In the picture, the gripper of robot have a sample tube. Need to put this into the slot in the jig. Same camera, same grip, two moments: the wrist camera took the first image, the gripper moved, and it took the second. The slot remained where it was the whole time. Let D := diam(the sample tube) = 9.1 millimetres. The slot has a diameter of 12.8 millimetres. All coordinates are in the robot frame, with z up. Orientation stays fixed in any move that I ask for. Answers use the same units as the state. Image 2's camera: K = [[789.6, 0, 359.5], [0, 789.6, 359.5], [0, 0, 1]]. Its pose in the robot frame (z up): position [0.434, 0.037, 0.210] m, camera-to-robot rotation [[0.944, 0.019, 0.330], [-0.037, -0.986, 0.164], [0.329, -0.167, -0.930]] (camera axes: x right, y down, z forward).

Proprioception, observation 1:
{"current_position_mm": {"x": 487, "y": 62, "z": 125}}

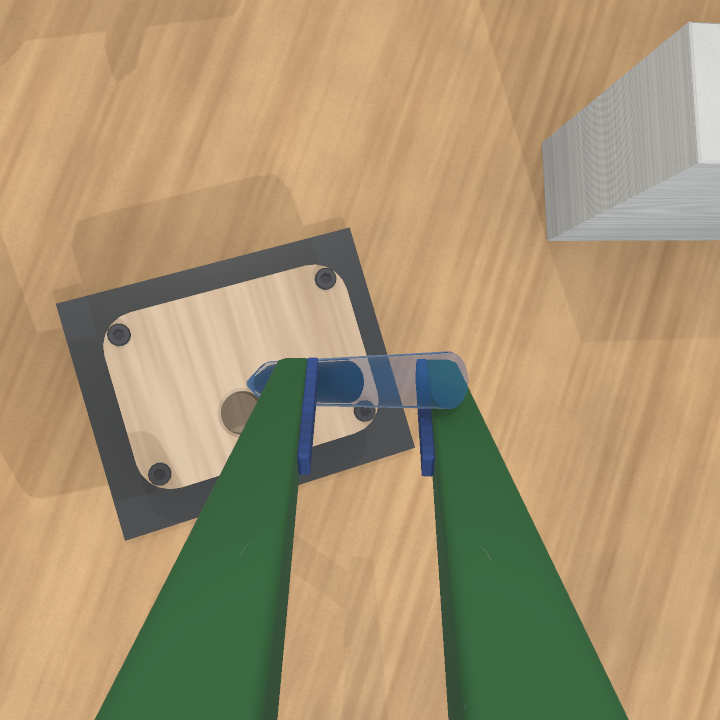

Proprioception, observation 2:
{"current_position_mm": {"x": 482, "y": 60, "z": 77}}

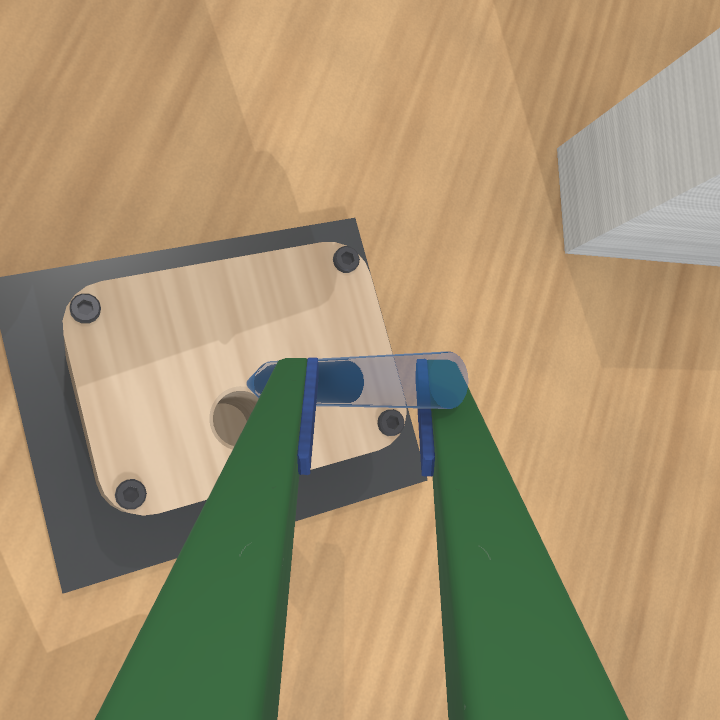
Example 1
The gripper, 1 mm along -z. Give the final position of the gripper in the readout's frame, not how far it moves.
{"x": 482, "y": 60, "z": 76}

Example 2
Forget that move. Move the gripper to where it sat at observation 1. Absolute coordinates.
{"x": 487, "y": 62, "z": 125}
